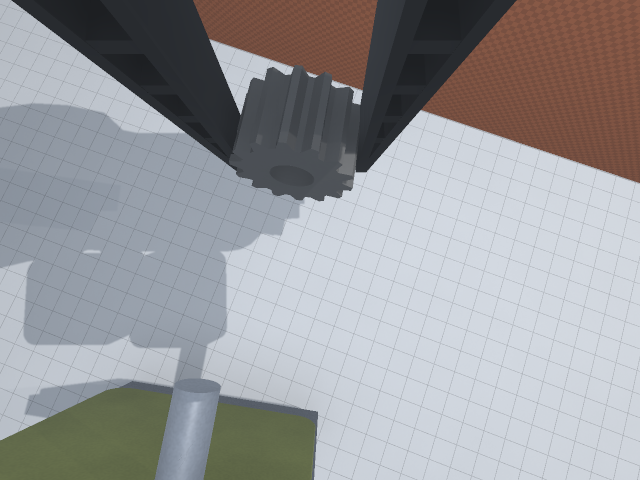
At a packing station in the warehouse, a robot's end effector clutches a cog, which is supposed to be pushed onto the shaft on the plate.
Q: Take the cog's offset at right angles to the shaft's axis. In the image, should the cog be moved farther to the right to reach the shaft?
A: No
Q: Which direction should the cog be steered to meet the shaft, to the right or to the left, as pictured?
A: It should be steered to the left.
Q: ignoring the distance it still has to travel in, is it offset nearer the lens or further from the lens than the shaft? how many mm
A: nearer the lens, 6.2 mm
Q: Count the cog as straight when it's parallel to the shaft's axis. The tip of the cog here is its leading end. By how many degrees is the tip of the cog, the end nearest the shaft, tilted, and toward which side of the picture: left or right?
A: 2° to the left
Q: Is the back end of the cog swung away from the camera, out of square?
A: Yes
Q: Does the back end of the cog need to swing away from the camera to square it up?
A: No
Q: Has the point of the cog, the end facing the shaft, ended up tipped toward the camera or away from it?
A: Toward the camera
